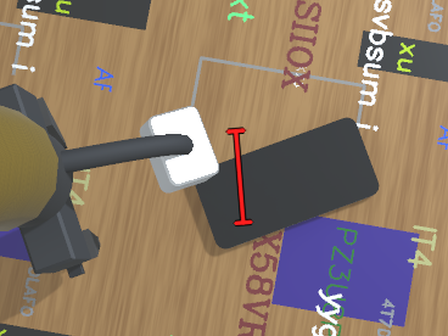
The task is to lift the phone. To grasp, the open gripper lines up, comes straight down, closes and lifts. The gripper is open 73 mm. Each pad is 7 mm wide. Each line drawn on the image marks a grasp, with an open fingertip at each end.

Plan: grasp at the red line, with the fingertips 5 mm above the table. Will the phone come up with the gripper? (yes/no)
no
